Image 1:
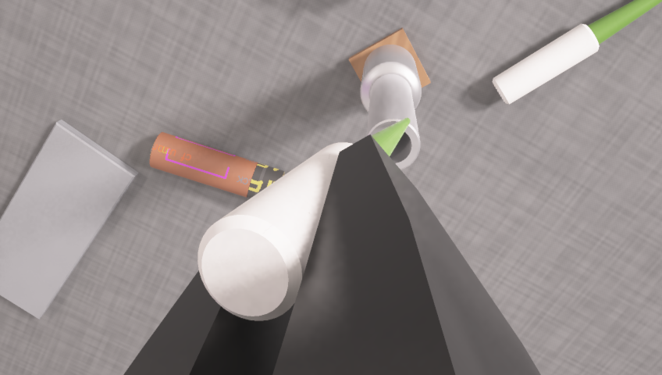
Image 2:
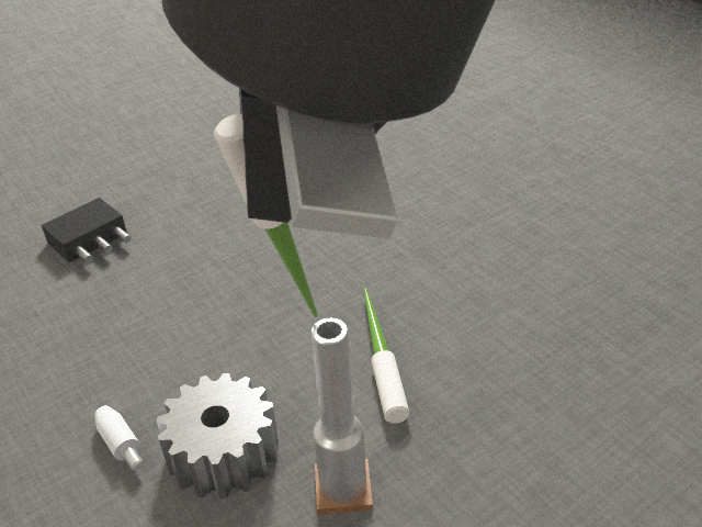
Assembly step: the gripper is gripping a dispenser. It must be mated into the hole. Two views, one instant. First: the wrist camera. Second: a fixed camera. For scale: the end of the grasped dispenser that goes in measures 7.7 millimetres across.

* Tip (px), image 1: (406, 121)
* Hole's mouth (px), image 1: (392, 145)
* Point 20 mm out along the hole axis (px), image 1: (394, 177)
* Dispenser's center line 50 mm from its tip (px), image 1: (344, 179)
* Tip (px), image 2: (315, 315)
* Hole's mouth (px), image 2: (329, 330)
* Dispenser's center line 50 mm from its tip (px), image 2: (271, 214)
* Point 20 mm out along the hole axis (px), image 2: (325, 285)
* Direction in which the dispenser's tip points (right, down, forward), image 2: [0.23, 0.64, 0.73]
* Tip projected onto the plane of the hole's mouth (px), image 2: (316, 319)
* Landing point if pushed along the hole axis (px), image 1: (406, 118)
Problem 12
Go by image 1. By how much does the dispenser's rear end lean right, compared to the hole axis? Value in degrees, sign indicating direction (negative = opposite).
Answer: -12
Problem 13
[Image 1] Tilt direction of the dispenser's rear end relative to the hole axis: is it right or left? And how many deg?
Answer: Left, 12 degrees
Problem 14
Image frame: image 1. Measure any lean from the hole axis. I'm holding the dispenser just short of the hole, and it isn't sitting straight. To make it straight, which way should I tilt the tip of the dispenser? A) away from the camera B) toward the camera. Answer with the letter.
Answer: B
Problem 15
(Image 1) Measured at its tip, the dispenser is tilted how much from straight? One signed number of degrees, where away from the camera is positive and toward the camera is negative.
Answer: +7°
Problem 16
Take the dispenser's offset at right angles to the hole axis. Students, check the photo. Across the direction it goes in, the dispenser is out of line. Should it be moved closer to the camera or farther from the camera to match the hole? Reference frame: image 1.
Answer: Farther
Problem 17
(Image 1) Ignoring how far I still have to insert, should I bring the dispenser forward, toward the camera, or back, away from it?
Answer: I should bring it back.
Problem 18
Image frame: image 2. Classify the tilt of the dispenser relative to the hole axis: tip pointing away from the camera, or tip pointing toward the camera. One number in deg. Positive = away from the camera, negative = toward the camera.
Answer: 8
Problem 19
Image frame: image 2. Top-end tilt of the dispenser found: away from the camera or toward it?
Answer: The top end is tilted 8° toward the camera.
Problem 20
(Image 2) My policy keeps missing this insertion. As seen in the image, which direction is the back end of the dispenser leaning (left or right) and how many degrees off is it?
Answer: Left, 11 degrees
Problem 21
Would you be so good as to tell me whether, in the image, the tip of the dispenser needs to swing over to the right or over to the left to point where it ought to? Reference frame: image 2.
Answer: It needs to swing 11° over to the left.
